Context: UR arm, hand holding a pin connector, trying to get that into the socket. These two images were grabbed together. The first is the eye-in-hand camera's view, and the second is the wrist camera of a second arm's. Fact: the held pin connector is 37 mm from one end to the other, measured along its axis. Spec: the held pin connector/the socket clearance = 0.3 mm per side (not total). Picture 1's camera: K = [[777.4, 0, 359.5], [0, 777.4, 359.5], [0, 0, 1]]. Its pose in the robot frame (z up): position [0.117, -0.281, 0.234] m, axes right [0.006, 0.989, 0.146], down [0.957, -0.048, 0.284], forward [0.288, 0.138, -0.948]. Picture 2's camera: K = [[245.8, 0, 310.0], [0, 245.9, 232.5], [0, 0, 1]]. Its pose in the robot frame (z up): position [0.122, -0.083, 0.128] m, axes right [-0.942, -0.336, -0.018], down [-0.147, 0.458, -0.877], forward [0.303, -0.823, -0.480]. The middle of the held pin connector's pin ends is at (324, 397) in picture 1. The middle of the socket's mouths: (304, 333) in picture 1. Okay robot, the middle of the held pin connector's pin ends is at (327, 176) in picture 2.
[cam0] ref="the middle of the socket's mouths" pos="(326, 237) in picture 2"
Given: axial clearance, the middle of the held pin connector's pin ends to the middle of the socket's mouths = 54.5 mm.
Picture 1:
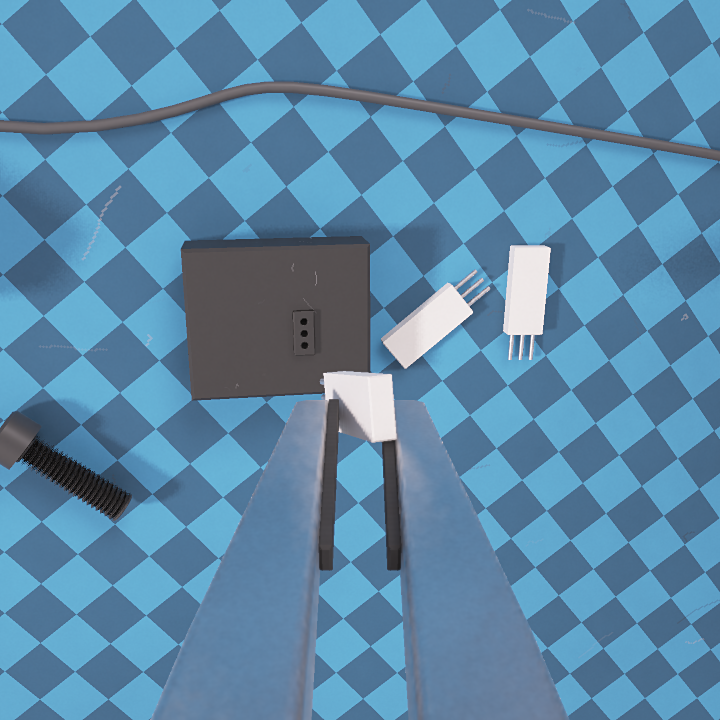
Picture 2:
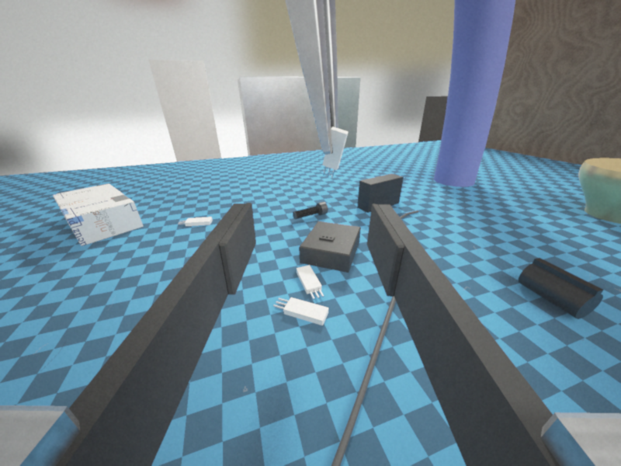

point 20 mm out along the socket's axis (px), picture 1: (310, 353)
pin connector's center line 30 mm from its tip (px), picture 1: (370, 406)
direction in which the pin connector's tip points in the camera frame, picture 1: [-0.32, -0.01, 0.95]
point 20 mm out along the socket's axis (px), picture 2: (327, 216)
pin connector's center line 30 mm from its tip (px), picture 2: (337, 139)
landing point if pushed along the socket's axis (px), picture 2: (326, 237)
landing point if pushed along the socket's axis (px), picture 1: (304, 334)

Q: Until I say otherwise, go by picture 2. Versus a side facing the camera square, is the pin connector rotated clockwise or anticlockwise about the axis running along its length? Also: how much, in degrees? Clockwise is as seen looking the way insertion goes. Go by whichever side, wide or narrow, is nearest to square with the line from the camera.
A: Hard to tell from this view: somewhere between 47° clockwise and 4° clockwise. I'd look again from closer, or from another side.

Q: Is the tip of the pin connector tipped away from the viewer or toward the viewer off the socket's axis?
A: away

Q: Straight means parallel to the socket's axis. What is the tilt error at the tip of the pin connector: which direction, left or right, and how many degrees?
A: Left, 12°

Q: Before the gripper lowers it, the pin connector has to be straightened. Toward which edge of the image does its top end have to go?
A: Left

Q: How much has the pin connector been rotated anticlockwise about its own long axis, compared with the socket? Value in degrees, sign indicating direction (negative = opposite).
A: 0

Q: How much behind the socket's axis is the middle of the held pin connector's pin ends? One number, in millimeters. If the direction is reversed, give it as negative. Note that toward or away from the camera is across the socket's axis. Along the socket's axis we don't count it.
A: 0.0

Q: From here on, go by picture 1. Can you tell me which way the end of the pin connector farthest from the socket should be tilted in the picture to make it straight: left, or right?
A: Left
